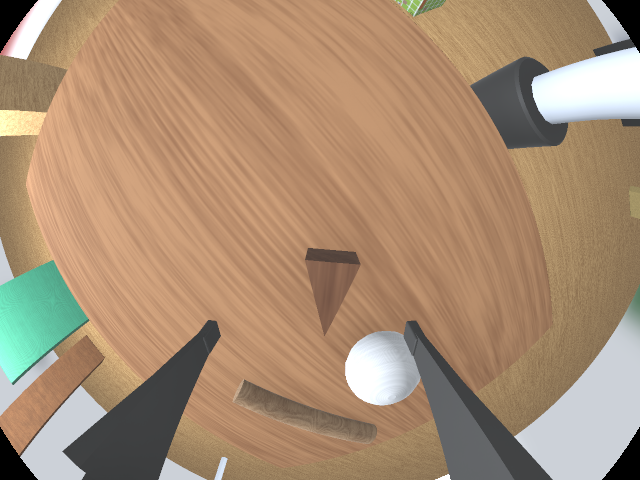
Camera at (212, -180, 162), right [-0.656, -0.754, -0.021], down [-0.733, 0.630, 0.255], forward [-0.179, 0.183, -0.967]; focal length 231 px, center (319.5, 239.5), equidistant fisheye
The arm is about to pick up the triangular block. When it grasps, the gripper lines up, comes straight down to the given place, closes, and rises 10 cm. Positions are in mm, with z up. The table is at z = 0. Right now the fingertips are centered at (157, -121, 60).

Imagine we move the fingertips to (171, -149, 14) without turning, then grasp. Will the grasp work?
Yes.
